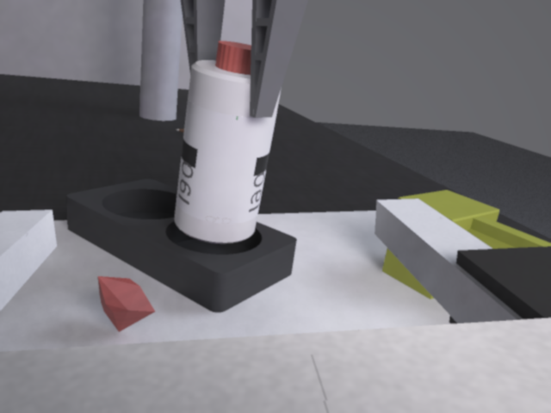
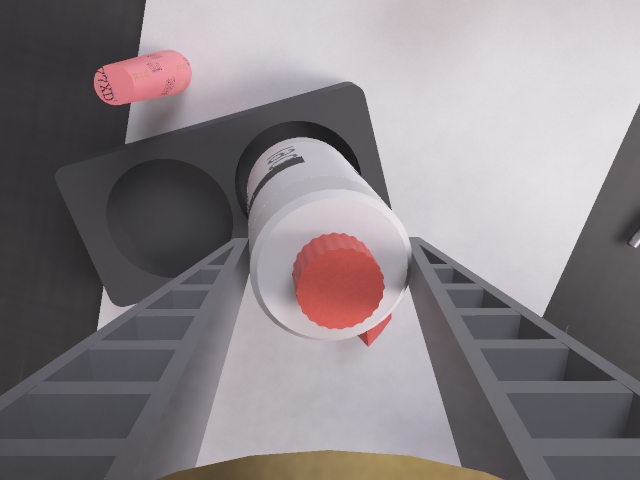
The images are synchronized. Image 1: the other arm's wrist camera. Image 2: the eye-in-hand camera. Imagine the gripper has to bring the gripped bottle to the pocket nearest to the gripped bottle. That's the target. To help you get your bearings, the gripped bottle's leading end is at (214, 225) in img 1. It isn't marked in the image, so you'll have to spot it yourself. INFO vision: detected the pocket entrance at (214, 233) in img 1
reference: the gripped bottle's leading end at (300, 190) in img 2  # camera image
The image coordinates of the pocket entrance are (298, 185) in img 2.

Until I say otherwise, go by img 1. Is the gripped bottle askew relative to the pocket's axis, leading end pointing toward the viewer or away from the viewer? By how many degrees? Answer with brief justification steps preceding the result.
If it were straight, the gripped bottle would be seen about 67° from end-on
It's seen about 63° from end-on
Its rear end leans 67 - 63 = 4° toward the viewer, so its leading end points away from the viewer
Answer: 4° away
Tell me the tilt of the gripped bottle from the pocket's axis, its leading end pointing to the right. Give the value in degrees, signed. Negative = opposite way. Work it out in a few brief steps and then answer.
Leading end at (214, 225)
50 mm back along its center line: (226, 144)
If it were straight, that would be at (222, 142)
The difference has a component of 4.6 px to the right
At about 1.83 px/mm, that's 4.6 / 1.83 = 2.5 mm
Its rear end leans asin(2.5 / 50) = 3° that way, so its leading end points to the left
Answer: -3
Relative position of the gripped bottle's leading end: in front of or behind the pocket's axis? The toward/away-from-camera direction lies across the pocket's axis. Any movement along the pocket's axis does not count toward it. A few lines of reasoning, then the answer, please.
Img 1: leading end at (214, 225), pocket at (214, 233)
Img 2: leading end at (300, 190), pocket at (298, 185)
Let g be the gap along the axis, d the offset away from img 1's camera, and s the offset to the right in img 1
s ≈ -0.3 mm
In img 1 it looks 4.6 mm out along the axis: 0.92 g + 0.4 d = 4.6
In img 2 it looks 0.9 mm across the axis (right is positive): -0.83 d + 0.56 s = 0.9
Solving: g = 5.6 mm, d = -1.3 mm
Answer: In front
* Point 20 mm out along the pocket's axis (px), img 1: (217, 201)
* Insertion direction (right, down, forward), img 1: [-0.13, 0.93, 0.34]
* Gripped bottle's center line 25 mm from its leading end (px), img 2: (307, 206)
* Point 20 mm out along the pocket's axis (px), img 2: (299, 197)
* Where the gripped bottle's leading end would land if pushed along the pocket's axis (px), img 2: (300, 187)
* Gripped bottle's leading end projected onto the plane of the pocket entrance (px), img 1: (214, 234)
